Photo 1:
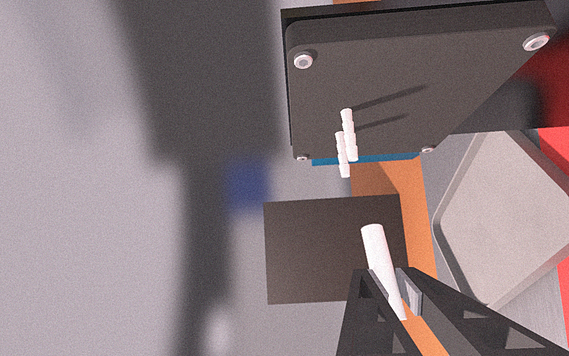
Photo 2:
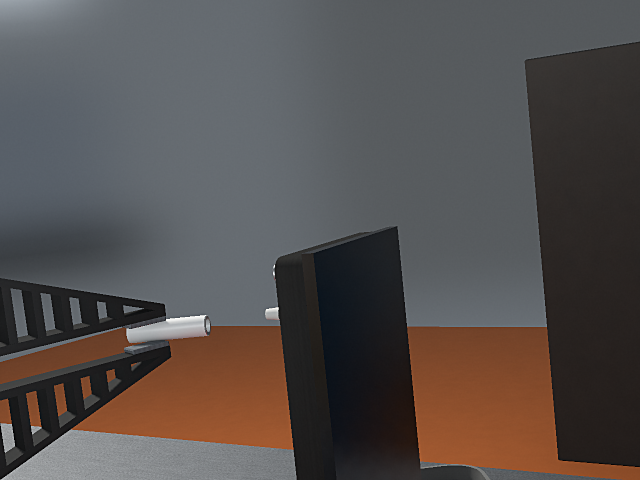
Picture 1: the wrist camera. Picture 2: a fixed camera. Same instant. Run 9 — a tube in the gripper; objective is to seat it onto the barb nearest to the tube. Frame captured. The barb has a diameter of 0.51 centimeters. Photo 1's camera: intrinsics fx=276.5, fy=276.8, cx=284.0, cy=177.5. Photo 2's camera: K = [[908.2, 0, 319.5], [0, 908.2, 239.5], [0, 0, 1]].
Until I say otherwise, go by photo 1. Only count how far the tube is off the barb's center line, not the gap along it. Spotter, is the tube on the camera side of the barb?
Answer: No
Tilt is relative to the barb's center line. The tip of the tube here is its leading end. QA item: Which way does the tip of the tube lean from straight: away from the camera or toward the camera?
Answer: The tip leans 11° away from the camera.
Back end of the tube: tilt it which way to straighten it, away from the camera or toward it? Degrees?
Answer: Away from the camera, 11°
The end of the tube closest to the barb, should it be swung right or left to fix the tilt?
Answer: It should be swung right.
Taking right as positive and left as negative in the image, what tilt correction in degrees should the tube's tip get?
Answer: 4°
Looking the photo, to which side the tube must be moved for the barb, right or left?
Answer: Left
